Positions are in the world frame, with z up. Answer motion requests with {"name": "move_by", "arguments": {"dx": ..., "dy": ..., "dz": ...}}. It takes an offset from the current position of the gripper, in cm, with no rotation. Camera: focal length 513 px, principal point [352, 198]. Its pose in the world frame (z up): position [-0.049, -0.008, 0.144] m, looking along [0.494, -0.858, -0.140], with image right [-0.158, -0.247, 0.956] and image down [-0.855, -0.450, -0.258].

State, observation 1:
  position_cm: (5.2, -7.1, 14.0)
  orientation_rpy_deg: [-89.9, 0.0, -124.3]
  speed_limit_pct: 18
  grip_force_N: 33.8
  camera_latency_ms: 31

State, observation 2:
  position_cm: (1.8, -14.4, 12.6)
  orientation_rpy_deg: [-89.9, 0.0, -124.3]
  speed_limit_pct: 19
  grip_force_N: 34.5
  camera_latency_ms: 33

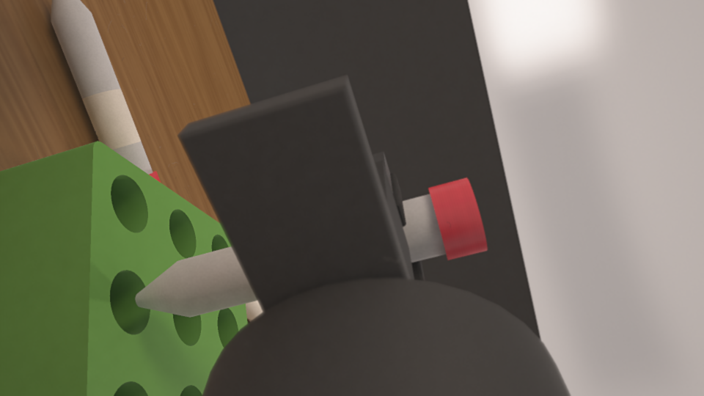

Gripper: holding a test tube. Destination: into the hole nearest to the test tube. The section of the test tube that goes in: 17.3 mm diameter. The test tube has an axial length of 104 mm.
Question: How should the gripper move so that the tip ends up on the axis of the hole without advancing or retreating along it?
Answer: {"name": "move_by", "arguments": {"dx": 0.0, "dy": 0.0, "dz": 0.0}}
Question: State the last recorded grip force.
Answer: 34.5 N
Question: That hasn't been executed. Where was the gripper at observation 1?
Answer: (5.2, -7.1, 14.0)
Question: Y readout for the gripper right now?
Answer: -14.4 cm
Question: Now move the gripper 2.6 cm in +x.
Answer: {"name": "move_by", "arguments": {"dx": 2.6, "dy": 0.0, "dz": 0.0}}
